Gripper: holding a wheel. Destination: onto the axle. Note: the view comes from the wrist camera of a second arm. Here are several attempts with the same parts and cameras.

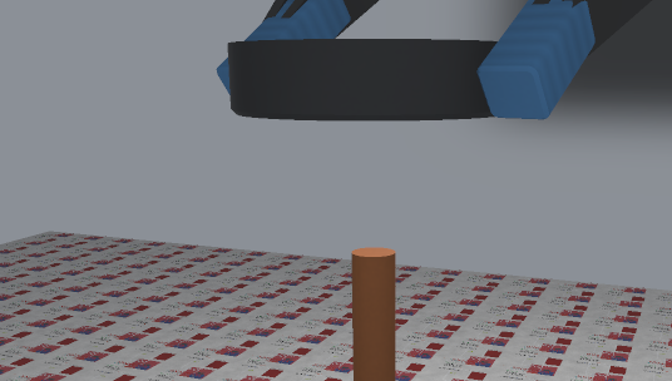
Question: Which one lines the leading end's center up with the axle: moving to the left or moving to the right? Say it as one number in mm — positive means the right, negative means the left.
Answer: 0

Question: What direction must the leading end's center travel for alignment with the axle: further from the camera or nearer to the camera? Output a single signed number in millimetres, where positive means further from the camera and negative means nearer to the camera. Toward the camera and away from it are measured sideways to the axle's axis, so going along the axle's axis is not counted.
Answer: 0

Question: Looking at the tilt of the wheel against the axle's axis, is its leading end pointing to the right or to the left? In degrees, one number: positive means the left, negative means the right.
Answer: 0
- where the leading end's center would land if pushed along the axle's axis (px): (373, 252)
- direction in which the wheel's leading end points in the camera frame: [0.00, 0.97, 0.25]
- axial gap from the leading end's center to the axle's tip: 22 mm

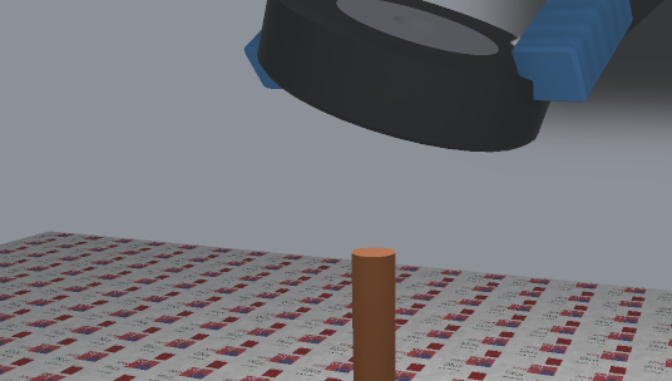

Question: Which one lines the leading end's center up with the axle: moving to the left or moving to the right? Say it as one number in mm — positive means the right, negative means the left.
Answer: -4

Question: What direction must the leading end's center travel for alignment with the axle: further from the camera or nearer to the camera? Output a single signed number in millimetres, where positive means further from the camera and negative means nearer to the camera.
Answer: 4

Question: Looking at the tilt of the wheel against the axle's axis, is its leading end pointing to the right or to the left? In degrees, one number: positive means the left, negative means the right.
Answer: 15
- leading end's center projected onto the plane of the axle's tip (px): (399, 257)
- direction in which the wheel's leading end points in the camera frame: [-0.26, 0.84, 0.47]
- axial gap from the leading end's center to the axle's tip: 25 mm

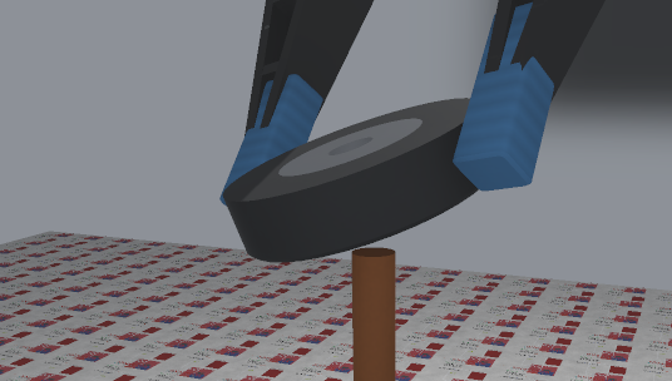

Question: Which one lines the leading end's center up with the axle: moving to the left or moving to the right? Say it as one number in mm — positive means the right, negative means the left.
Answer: 0

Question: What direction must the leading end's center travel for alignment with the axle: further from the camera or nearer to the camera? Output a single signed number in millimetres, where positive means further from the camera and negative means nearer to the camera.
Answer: -3

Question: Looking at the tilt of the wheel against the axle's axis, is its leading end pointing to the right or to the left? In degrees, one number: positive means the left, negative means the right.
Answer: -19
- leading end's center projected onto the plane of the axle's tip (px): (372, 248)
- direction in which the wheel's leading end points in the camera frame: [0.32, 0.89, 0.33]
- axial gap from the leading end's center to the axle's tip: 7 mm

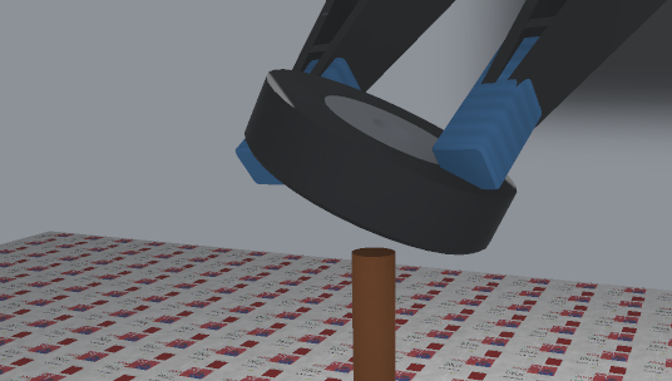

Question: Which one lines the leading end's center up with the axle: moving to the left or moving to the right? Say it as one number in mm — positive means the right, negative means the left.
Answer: 1

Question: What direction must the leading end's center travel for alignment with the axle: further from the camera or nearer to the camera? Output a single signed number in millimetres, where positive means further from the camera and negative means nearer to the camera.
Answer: -3

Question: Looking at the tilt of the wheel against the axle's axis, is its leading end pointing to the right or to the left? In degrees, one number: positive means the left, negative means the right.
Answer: 24
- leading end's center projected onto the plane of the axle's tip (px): (369, 248)
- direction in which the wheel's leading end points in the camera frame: [-0.42, 0.84, 0.35]
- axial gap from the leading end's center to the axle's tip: 10 mm

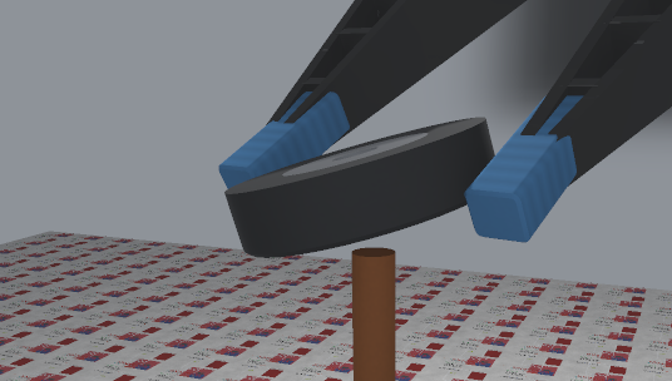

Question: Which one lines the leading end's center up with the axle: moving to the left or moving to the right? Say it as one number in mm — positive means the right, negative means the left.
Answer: 0

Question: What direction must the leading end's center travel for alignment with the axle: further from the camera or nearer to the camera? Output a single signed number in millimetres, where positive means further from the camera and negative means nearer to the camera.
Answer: -2

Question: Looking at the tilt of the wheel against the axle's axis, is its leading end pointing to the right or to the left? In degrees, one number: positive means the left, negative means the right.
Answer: -15
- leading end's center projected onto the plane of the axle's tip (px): (372, 249)
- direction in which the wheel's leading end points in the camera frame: [0.27, 0.94, 0.23]
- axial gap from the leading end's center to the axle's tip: 6 mm
